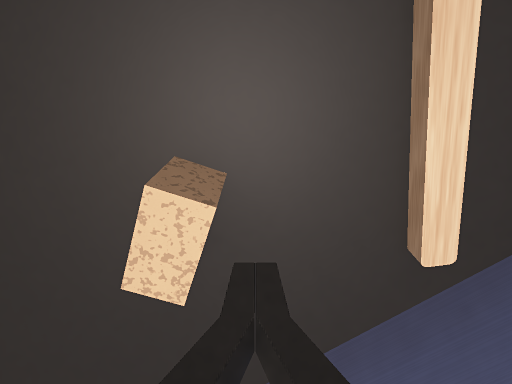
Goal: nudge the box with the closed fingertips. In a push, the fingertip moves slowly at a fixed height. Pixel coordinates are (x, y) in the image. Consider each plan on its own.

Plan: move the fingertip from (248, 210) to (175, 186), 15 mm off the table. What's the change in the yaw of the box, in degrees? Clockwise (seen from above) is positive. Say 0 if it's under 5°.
-59

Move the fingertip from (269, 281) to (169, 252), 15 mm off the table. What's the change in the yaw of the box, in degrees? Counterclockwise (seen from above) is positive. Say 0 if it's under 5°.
-44

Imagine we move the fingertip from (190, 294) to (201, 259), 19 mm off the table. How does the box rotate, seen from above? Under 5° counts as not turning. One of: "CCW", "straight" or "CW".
CCW

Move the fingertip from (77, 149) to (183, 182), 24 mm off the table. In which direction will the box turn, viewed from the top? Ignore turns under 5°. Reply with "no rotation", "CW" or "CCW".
CW

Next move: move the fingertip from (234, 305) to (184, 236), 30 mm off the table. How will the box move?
It slides, and turns clockwise by about 25° (seen from above).

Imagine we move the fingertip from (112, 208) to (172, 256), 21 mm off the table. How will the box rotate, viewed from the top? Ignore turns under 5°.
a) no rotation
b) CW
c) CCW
c

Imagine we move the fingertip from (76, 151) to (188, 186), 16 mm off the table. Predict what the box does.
It slides, and turns clockwise by about 40° (seen from above).
